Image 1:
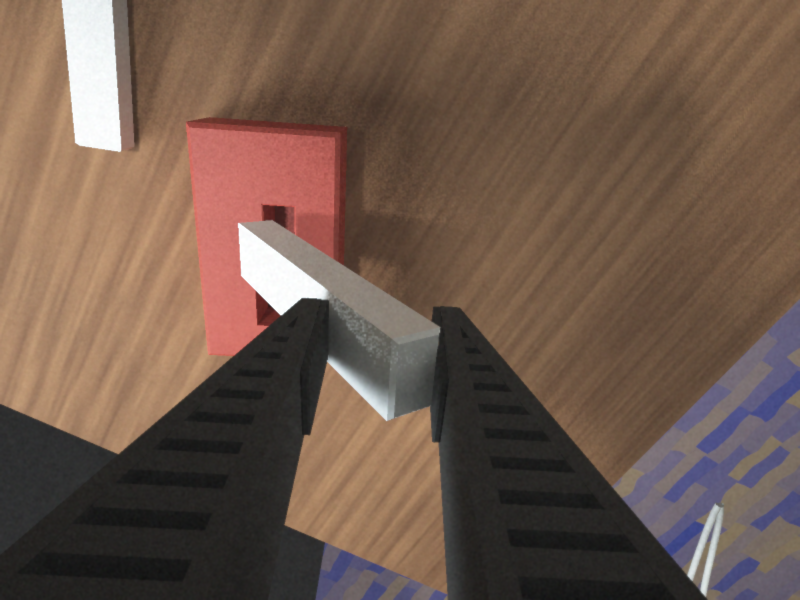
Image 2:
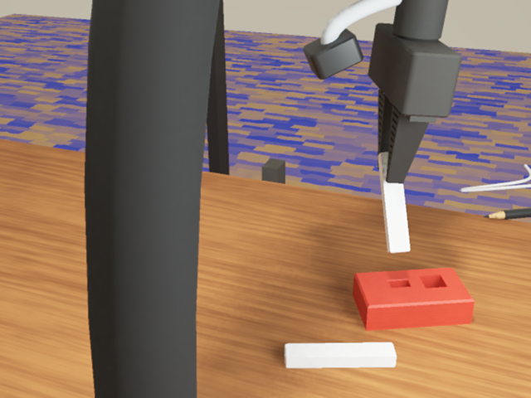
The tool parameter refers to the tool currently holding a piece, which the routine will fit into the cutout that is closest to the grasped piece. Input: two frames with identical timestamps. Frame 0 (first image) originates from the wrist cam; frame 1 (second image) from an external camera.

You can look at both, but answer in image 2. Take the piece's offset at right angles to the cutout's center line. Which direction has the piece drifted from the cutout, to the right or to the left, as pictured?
It has drifted to the left.

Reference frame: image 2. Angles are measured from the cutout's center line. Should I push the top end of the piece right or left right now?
Right

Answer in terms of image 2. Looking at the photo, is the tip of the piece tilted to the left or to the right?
To the right.

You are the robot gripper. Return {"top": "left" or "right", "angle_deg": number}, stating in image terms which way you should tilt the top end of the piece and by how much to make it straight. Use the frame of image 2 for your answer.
{"top": "right", "angle_deg": 11}

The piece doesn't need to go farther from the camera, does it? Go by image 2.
Yes, it does.

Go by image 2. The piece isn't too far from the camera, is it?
No, it isn't.

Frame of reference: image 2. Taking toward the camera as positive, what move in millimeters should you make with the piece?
-1.0 mm

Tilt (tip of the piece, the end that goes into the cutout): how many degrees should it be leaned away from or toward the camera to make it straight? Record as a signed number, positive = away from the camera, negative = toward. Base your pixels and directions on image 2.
32°

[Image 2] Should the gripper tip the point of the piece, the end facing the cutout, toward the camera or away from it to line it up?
Away from it
